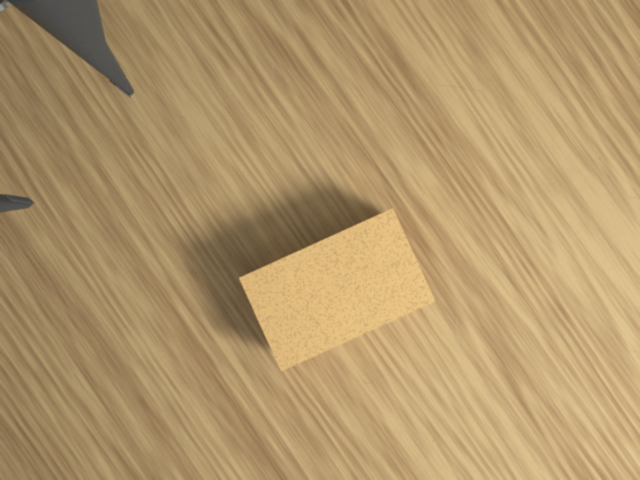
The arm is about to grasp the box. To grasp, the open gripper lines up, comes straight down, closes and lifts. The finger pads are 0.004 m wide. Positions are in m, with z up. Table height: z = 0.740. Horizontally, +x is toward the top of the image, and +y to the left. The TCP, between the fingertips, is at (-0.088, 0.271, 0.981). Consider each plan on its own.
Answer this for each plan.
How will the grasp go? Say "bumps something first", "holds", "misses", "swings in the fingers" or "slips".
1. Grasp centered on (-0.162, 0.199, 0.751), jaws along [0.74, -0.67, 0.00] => slips
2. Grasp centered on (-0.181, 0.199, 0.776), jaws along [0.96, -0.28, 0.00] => slips
